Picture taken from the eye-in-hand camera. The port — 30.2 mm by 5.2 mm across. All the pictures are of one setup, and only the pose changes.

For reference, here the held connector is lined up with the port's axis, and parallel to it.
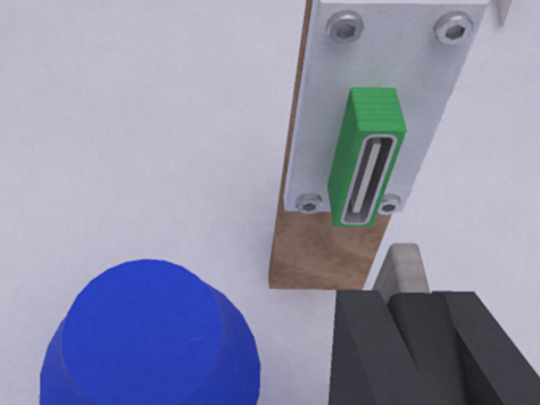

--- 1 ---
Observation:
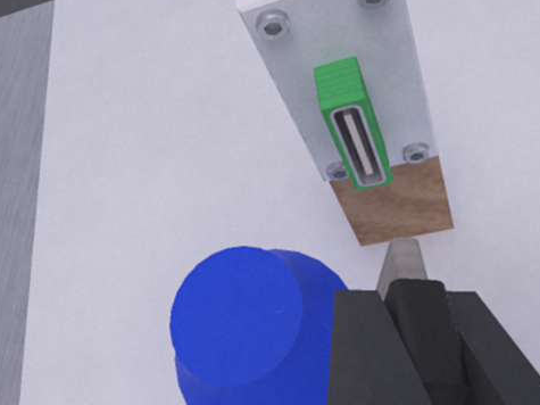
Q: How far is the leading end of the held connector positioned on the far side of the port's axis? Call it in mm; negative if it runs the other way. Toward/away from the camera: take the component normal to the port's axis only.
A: -0.1

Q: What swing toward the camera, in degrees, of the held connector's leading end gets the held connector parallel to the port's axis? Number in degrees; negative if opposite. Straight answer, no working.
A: 13

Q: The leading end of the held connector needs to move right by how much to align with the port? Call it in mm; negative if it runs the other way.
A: 0.0

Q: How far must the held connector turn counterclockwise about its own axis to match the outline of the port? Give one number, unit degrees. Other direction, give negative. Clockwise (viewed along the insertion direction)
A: 23
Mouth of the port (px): [359, 149]

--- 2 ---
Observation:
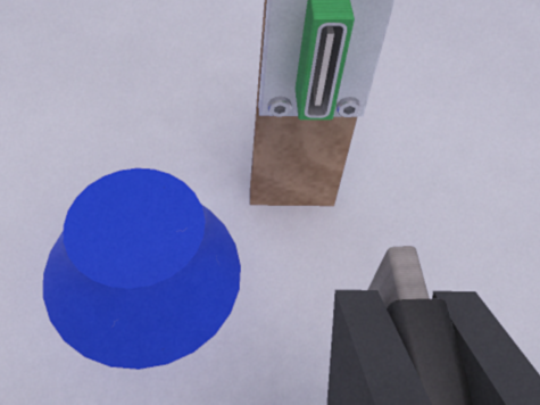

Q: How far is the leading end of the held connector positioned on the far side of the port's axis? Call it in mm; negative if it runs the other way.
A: 1.6

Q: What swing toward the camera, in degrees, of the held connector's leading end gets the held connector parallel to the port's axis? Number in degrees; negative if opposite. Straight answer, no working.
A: -4

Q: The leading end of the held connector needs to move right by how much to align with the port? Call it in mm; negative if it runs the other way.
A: -4.4

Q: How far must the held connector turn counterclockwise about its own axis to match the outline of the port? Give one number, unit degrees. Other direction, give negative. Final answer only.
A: 0
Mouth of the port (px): [324, 73]

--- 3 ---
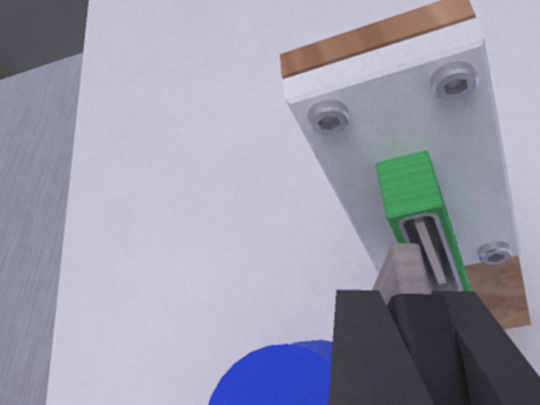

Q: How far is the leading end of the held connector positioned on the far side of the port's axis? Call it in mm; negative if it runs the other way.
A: 1.3

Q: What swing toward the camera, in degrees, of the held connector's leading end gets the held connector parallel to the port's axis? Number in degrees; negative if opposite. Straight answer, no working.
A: 0

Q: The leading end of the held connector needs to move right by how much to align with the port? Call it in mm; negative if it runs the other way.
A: 9.0

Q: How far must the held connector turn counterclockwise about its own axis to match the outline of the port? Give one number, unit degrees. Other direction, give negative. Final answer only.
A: 25
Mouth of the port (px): [432, 259]

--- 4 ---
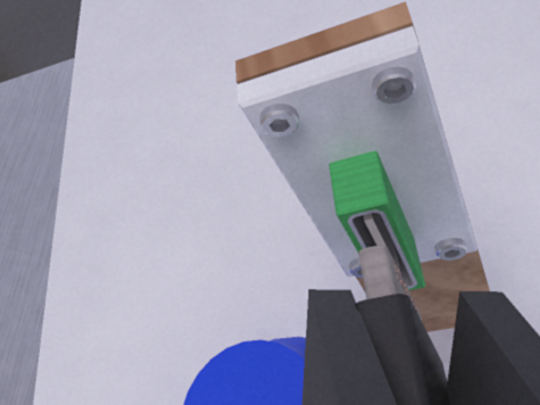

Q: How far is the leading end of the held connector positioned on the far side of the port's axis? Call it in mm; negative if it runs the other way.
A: -0.1

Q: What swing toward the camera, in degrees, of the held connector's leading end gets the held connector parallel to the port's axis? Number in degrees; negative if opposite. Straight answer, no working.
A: 0

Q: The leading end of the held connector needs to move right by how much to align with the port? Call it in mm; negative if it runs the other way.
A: -0.1

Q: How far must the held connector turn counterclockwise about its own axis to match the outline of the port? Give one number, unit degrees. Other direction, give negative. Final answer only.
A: 0
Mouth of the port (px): [384, 254]

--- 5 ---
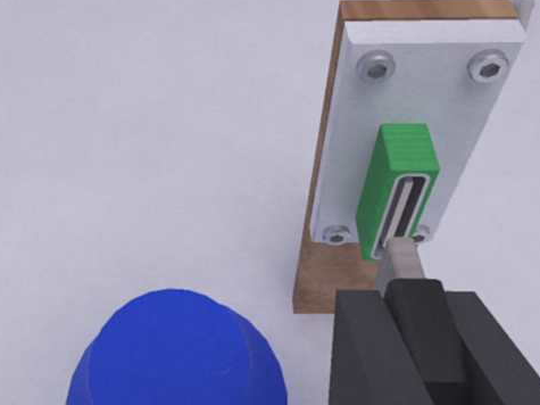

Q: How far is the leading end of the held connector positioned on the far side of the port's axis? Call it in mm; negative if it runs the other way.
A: -3.2

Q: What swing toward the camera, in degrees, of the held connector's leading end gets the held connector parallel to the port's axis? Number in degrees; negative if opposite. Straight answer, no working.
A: 8

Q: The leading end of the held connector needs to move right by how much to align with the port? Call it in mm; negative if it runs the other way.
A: 5.1

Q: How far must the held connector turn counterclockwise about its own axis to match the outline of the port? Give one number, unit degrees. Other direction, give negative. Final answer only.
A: 1
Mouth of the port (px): [397, 220]
